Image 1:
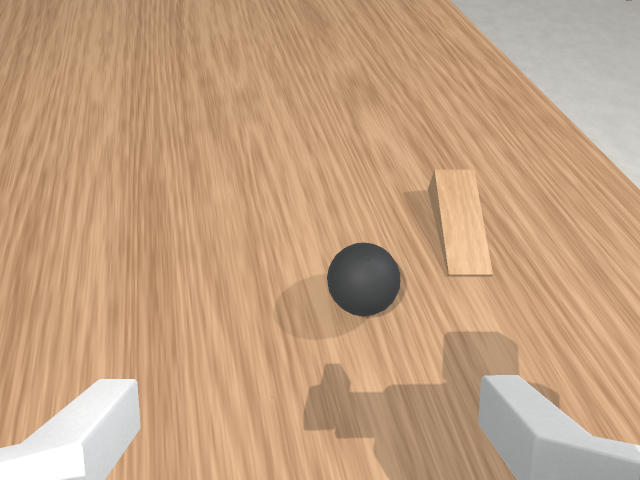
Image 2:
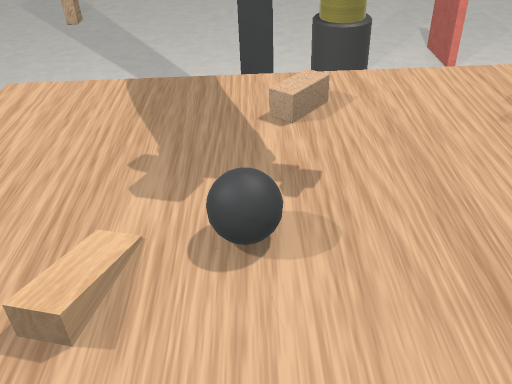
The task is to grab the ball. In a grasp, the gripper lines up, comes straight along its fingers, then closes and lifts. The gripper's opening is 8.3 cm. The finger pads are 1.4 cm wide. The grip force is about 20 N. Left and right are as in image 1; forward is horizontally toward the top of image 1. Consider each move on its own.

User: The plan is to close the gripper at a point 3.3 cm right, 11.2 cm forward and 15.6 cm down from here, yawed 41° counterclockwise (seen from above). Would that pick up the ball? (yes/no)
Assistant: yes

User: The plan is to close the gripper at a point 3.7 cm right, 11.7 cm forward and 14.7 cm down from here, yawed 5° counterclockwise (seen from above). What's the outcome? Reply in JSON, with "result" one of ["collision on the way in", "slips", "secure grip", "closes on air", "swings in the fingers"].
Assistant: {"result": "secure grip"}
